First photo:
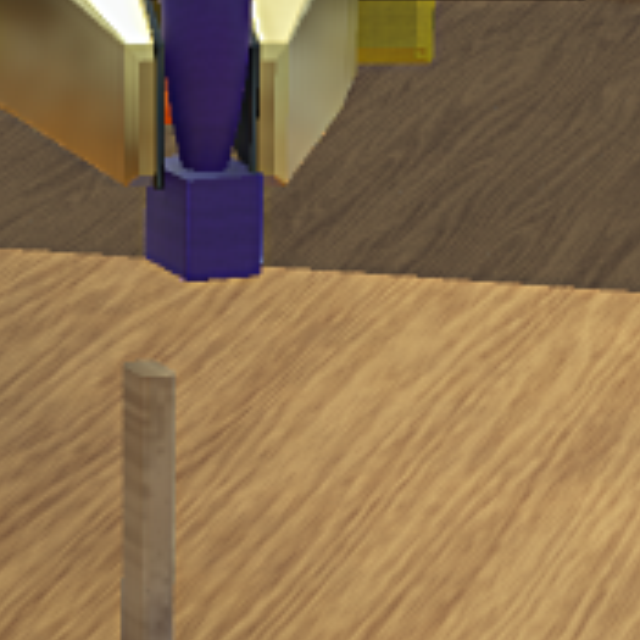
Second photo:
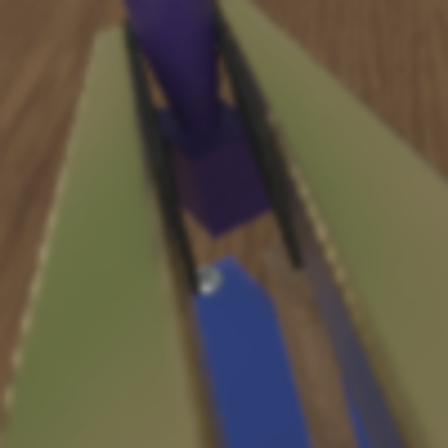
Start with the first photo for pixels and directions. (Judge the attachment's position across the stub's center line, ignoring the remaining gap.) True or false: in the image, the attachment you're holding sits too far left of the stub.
False
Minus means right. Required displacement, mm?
6 mm
